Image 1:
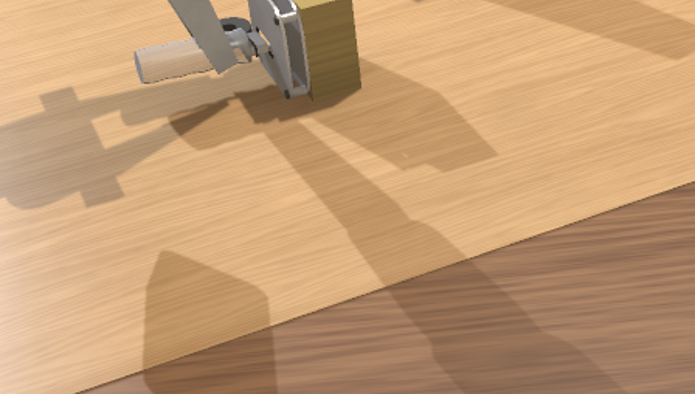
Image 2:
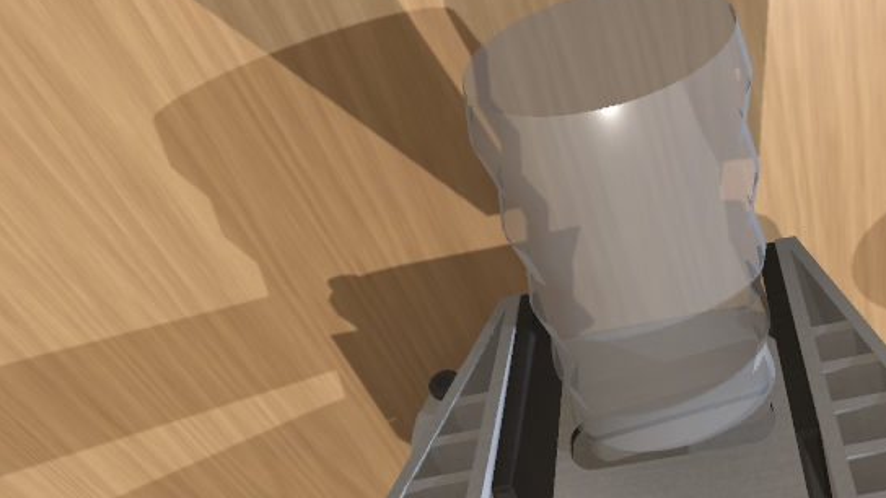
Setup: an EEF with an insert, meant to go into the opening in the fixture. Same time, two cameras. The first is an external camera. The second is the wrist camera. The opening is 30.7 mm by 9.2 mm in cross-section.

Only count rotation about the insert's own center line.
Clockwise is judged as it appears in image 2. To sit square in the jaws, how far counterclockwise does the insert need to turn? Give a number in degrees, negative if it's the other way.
-8
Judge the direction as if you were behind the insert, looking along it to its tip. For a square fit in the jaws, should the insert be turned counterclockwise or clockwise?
Clockwise
